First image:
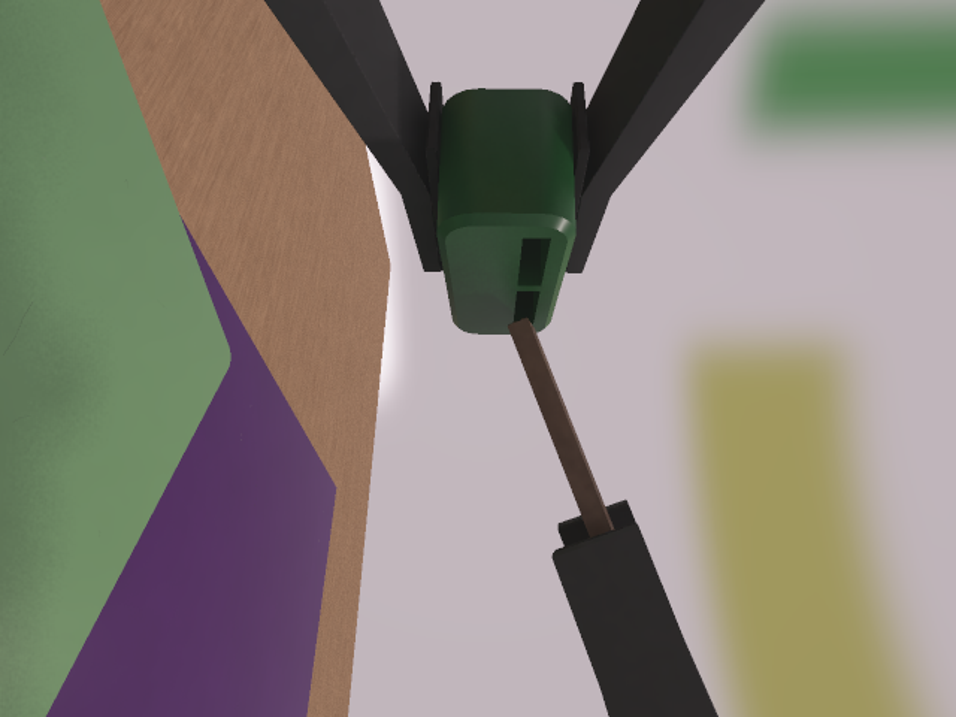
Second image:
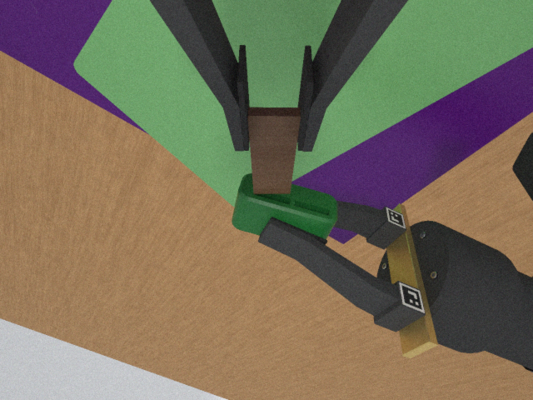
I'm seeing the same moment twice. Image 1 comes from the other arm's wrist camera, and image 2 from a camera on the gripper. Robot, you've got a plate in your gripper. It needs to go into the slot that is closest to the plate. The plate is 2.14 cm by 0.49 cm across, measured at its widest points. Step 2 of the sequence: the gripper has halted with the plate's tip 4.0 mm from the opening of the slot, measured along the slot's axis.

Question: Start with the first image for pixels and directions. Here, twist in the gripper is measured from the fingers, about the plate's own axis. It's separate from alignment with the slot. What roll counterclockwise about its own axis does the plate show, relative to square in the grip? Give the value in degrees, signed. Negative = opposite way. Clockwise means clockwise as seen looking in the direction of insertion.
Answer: 0
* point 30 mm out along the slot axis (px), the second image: (285, 156)
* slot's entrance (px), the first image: (525, 309)
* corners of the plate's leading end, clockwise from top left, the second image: (253, 186), (289, 186), (290, 194), (253, 193)
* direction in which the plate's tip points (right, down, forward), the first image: [-0.35, -0.93, 0.12]
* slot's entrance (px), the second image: (272, 196)
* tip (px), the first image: (521, 326)

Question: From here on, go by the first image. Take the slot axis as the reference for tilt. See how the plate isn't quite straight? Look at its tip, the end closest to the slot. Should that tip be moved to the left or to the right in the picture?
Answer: Right

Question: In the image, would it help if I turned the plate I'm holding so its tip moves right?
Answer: Yes
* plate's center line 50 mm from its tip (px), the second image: (273, 136)

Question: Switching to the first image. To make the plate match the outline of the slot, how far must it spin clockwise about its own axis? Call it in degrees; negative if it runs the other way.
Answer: 11

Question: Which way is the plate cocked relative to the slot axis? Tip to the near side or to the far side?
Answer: near side

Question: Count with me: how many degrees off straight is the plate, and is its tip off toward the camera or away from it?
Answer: 11 degrees, toward the camera.
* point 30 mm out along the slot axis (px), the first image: (526, 430)
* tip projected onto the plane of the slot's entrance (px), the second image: (270, 195)
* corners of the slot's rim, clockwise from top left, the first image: (516, 291), (540, 291), (533, 324), (513, 324)
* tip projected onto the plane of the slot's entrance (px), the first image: (521, 311)
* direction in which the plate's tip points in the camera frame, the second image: [-0.01, 0.44, 0.90]
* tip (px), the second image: (271, 190)

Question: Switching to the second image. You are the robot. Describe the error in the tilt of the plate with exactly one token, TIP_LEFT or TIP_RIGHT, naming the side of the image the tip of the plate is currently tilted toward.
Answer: TIP_RIGHT

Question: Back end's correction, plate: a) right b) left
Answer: a
